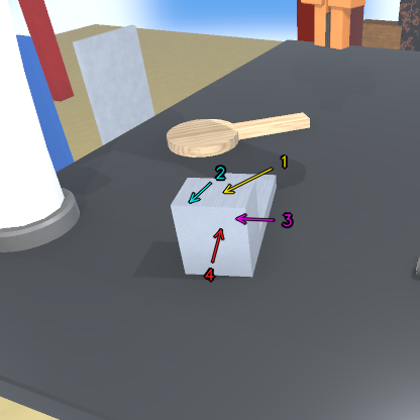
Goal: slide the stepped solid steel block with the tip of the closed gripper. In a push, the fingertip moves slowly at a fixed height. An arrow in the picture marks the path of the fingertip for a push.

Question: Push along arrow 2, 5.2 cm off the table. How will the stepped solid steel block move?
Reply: It slides, and turns counterclockwise by about 10° (seen from above).
